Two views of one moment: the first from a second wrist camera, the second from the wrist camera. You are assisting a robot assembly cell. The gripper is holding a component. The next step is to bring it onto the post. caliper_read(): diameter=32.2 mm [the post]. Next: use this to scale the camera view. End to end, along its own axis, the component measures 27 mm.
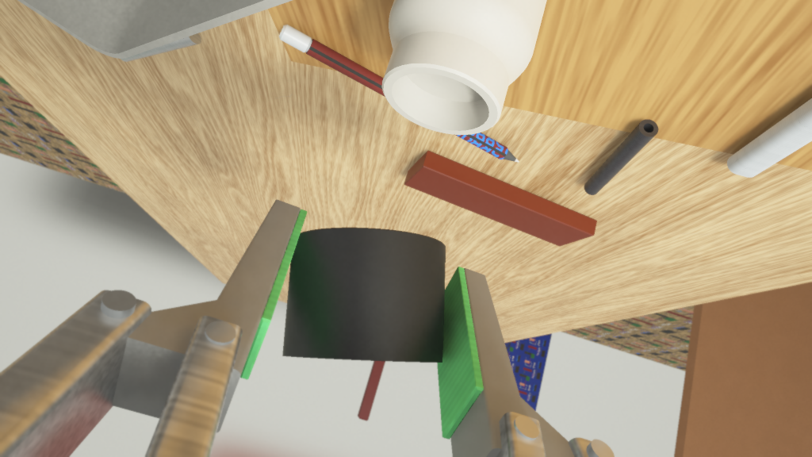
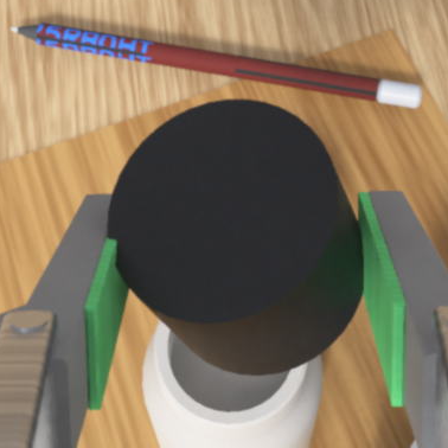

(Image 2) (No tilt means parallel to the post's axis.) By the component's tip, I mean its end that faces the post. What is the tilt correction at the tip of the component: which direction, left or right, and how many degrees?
Left, 15°
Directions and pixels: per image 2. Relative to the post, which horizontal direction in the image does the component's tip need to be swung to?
Left
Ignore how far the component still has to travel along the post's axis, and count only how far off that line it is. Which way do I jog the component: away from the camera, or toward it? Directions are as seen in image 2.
toward
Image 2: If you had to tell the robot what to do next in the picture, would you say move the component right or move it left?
I'd say move it left.
